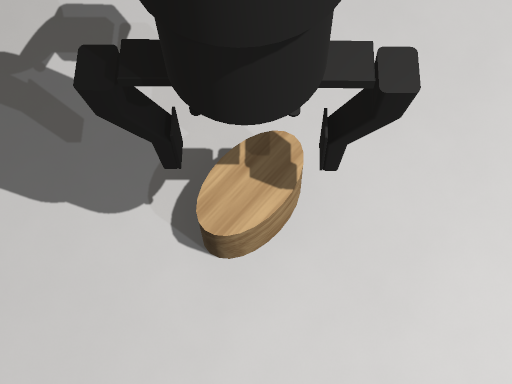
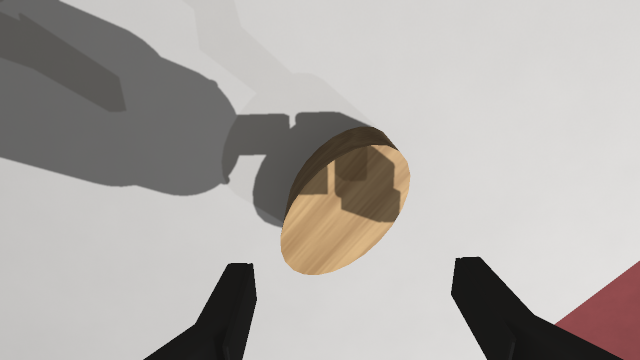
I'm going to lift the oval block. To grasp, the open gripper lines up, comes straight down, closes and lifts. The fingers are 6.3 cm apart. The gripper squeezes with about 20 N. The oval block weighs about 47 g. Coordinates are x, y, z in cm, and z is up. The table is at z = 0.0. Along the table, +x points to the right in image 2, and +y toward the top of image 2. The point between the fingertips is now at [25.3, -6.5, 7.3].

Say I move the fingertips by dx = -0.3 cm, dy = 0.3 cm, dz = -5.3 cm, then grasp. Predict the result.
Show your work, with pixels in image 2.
Open fingertips: [267, 203] and [403, 199]
Their height above the table: 2.0 cm
Way in: clear.
The fingers overlap it by 1.6 cm from their tips.
Width at the pads: 5.1 cm
Once gripped, the pads press on it about 15° from head-on.
Weight: about 47 g
Center of mass: [340, 197], 0.1 cm horizontally from the middle of where it's gripped
The pads can hold that.
Answer: It's held firmly, and lifts cleanly.
